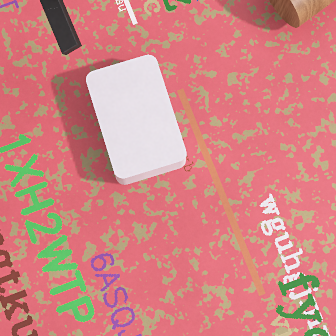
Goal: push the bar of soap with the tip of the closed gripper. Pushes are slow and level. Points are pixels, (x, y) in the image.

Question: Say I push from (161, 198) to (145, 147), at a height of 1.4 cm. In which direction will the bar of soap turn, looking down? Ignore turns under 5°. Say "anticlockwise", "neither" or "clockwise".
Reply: neither
